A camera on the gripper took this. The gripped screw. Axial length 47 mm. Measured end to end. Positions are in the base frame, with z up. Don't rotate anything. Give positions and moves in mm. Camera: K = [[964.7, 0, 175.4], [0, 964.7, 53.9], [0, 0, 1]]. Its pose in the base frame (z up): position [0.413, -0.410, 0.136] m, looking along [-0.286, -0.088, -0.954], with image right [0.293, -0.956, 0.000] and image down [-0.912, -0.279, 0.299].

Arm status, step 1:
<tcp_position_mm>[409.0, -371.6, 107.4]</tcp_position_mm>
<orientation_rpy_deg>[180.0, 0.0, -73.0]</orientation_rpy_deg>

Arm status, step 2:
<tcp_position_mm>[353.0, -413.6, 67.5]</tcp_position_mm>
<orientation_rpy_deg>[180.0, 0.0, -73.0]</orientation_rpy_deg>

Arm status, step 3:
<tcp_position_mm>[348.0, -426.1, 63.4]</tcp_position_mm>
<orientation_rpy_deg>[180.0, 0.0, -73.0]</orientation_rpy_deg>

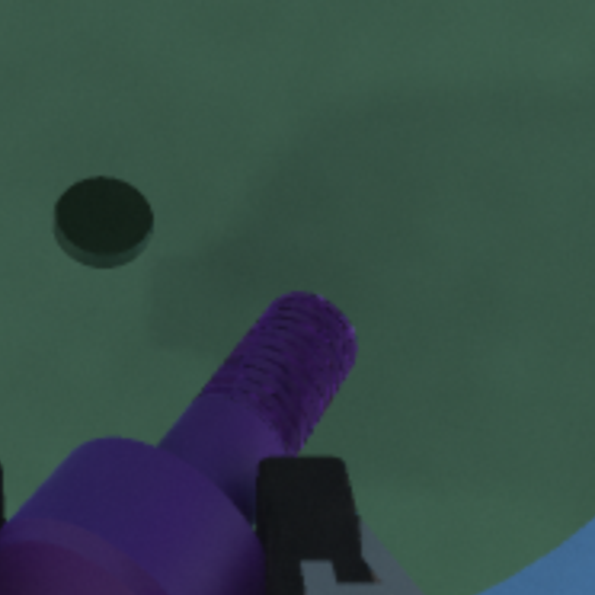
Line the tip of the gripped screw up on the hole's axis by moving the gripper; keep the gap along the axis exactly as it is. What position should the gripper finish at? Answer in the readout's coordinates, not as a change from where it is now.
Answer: [350.3, -399.0, 63.4]
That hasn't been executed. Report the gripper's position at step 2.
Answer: [353.0, -413.6, 67.5]
